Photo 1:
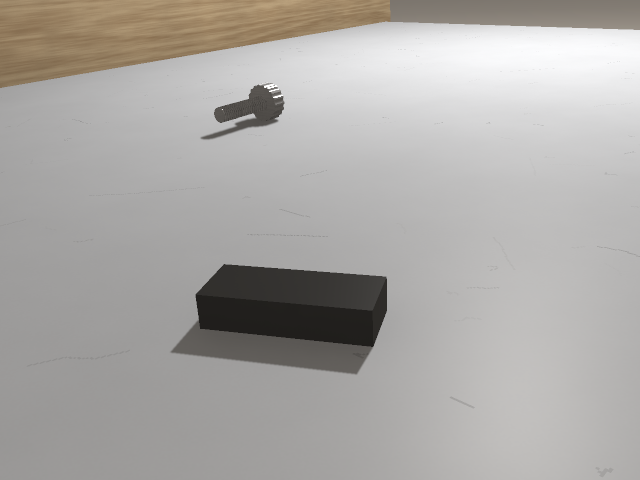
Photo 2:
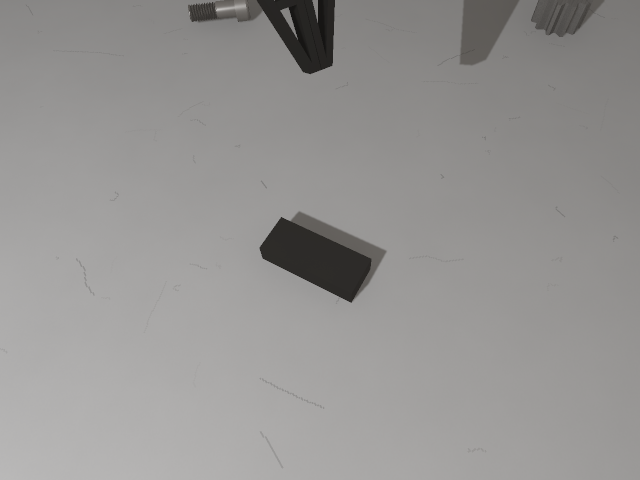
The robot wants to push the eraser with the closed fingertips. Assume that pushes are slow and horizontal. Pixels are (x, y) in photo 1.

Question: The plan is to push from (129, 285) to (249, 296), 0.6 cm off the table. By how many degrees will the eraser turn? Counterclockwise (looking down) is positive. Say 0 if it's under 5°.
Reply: 0
